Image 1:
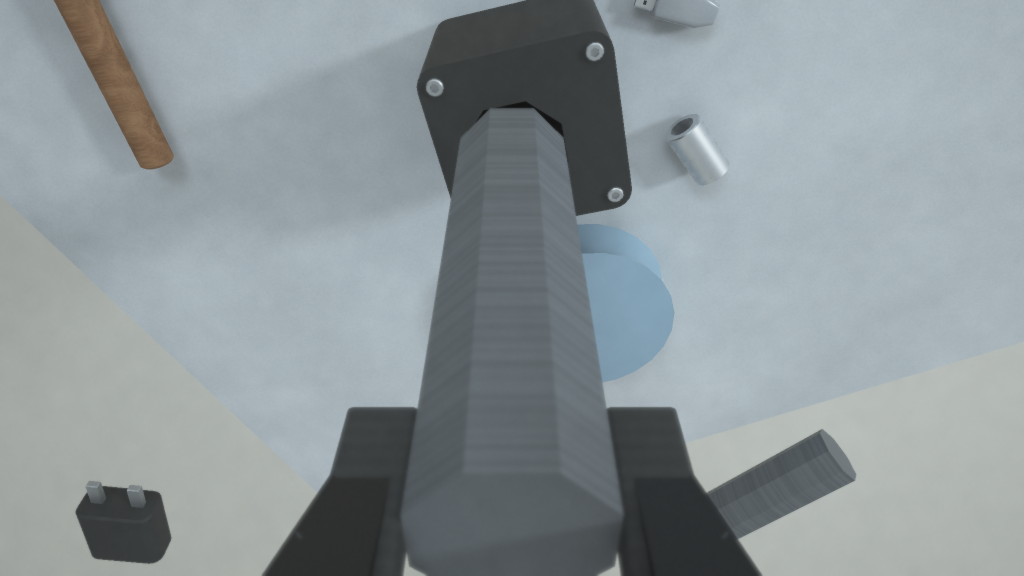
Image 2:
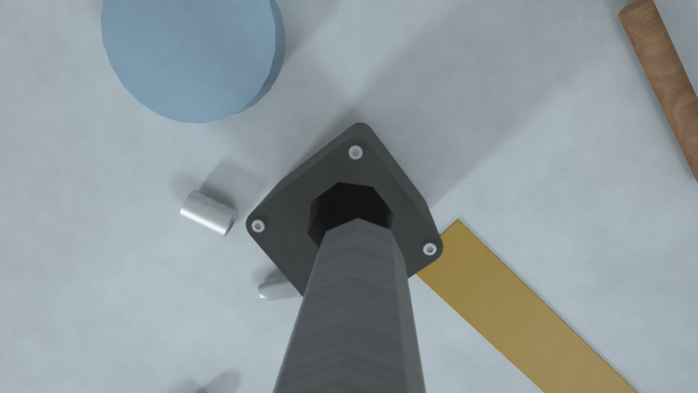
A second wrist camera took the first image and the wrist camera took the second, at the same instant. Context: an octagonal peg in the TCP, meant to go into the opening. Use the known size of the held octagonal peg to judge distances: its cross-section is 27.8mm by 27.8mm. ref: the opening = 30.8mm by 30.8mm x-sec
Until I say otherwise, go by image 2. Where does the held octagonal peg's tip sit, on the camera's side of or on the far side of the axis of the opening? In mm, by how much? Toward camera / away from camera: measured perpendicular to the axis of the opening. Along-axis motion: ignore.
Far side, 5.8 mm

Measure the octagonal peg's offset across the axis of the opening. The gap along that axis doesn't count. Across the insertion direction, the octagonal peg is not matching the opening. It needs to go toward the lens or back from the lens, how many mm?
Toward the lens, 5.8 mm.
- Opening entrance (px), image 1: (515, 153)
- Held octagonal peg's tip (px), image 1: (511, 157)
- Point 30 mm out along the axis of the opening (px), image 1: (516, 200)
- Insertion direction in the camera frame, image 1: [0.00, -0.59, 0.81]
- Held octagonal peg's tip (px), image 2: (359, 260)
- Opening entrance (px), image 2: (350, 224)
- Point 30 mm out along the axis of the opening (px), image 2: (344, 255)
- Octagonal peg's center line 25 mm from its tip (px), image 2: (356, 296)
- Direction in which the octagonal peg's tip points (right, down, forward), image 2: [0.06, -0.26, 0.96]
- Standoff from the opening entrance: 19.2 mm
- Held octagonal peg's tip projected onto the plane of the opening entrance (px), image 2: (361, 240)
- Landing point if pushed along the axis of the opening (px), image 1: (511, 130)

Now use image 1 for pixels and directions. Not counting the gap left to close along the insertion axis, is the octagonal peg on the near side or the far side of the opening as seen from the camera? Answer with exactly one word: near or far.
near
